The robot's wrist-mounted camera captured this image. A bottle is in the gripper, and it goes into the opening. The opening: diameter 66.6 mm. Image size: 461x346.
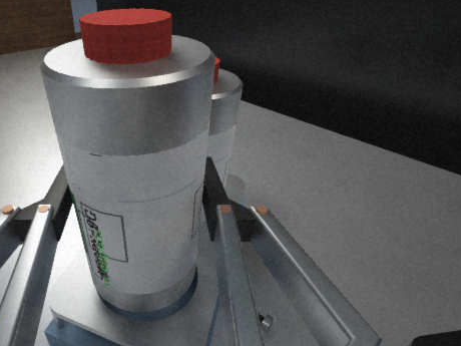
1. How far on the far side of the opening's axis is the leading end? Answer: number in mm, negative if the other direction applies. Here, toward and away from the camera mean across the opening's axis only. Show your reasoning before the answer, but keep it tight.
Leading end at [143, 263], opening at [146, 270]
Gap along the axis ≈ 7.0 mm
Pushed straight in, it lands at [143, 270]
Its miss has a component of 0.3 px to the far side
Scale that way ≈ 1.31 px/mm
Offset = 0.3 / 1.31 = 0.2 mm
Final answer: 0.2
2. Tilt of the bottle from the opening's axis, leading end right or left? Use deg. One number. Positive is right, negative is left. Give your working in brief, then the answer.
Leading end at [143, 263]
50 mm back along its center line: [139, 205]
If it were straight, that would be at [141, 203]
The difference has a component of 2.5 px left
At about 1.87 px/mm, that's 2.5 / 1.87 = 1.3 mm
Its upper end leans asin(1.3 / 50) = 1° that way, so its leading end points right
Final answer: 1
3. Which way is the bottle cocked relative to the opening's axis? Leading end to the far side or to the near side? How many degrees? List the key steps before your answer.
If it were straight, the bottle would be seen about 38° from end-on
It's seen about 37° from end-on
Its upper end leans 38 - 37 = 1° to the near side, so its leading end points to the far side
Final answer: far side, 1°
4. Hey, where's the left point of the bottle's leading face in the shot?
[94, 266]
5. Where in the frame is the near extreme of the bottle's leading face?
[144, 310]
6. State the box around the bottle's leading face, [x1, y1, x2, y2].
[94, 227, 191, 310]
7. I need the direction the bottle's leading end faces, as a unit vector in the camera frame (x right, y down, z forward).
[0.03, 0.81, 0.59]
